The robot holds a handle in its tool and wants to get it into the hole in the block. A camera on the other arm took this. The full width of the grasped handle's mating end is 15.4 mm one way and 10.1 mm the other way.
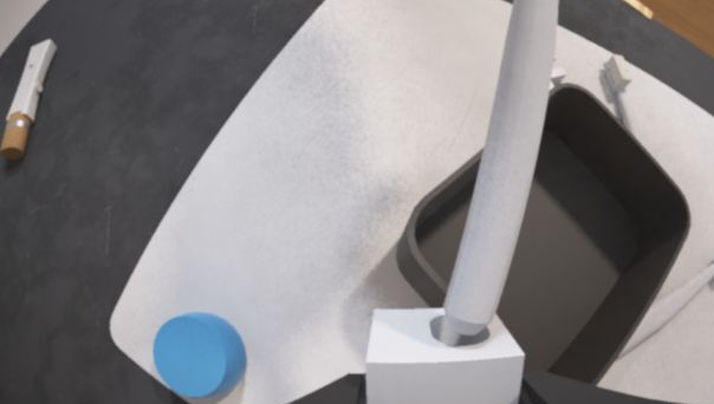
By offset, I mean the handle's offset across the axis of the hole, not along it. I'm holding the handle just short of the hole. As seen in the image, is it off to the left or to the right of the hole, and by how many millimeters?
To the right, 1.1 mm
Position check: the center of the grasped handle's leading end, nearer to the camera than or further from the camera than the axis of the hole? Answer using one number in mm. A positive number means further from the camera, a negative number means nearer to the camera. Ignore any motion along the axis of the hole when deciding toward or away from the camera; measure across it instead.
-5.0
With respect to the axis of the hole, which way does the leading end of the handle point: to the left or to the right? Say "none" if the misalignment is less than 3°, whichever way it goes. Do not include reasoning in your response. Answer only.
left
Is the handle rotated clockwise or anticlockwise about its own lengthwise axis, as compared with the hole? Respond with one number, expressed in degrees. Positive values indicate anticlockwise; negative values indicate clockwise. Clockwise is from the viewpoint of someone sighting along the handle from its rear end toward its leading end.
-16.5
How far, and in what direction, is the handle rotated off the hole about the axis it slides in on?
16.5 degrees clockwise
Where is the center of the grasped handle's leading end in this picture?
(464, 325)
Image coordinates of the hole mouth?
(458, 328)
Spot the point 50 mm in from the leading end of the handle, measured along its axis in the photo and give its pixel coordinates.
(523, 83)
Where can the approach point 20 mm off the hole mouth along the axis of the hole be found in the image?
(461, 240)
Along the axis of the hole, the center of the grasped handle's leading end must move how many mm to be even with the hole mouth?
3.0 mm
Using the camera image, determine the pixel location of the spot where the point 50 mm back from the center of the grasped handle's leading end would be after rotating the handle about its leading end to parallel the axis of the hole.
(466, 77)
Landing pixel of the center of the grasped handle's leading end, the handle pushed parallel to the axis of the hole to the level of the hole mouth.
(463, 337)
